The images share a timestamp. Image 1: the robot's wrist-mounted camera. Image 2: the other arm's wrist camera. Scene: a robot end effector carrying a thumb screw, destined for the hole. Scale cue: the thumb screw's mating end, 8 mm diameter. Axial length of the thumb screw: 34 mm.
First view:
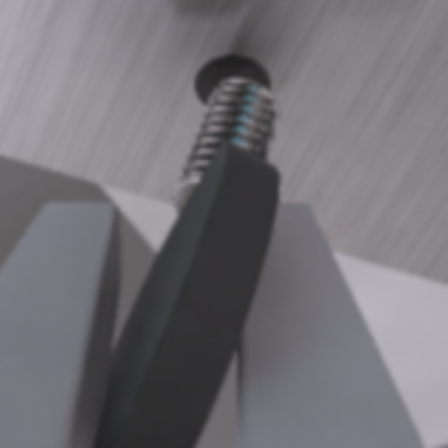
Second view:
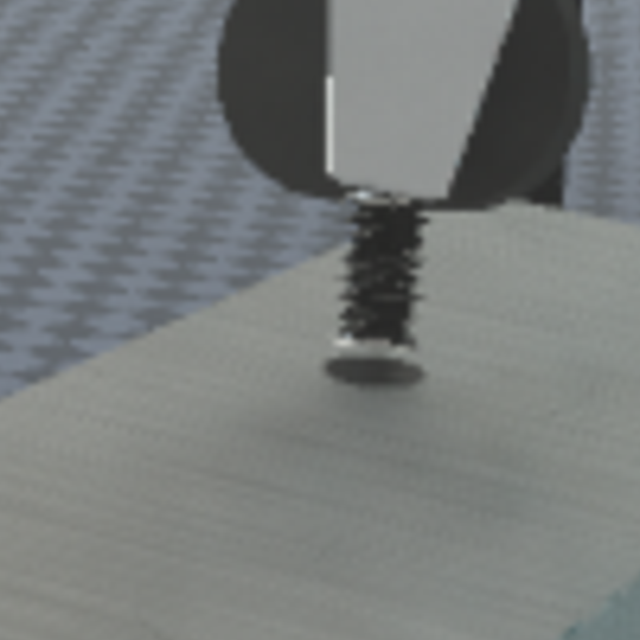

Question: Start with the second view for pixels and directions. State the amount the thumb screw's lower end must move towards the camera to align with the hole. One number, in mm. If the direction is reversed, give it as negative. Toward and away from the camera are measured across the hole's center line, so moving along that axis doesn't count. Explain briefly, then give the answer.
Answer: The second view: tip at [375, 346], hole at [374, 371]
The first view: tip at [246, 105], hole at [232, 85]
Let g be the gap along the axis, d the offset away from the second view's camera, and s the offset to the right in the second view
s ≈ -0.1 mm
In the second view it looks 2.1 mm out along the axis: 0.95 g + 0.31 d = 2.1
In the first view it looks 1.6 mm across the axis (right is positive): -1.0 d - 0.07 s = 1.6
Solving: g = 2.7 mm, d = -1.6 mm
Answer: -1.6

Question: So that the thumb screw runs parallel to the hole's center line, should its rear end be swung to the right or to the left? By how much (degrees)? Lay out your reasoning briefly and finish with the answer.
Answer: Tip at [375, 346]
10 mm back along its center line: [386, 226]
If it were straight, that would be at [384, 230]
The difference has a component of 1.7 px to the right
At about 12.16 px/mm, that's 1.7 / 12.16 = 0.1 mm
Its rear end leans asin(0.1 / 10) = 1° that way, so its tip points to the left
Answer: 1° left

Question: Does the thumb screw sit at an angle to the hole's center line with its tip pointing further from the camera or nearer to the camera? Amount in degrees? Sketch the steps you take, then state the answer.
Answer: If it were straight, the thumb screw would be seen about 72° from end-on
It's seen about 88° from end-on
Its rear end leans 88 - 72 = 16° further from the camera, so its tip points nearer to the camera
Answer: 16° nearer
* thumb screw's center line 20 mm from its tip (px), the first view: [182, 297]
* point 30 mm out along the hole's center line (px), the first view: [228, 414]
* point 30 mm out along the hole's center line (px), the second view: [403, 20]
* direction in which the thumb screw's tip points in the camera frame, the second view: [-0.10, 1.00, 0.00]
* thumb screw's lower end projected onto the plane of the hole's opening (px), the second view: [372, 377]
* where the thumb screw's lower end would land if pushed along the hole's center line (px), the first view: [246, 85]

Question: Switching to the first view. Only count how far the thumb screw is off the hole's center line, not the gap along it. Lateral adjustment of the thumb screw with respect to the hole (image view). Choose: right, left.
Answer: Left
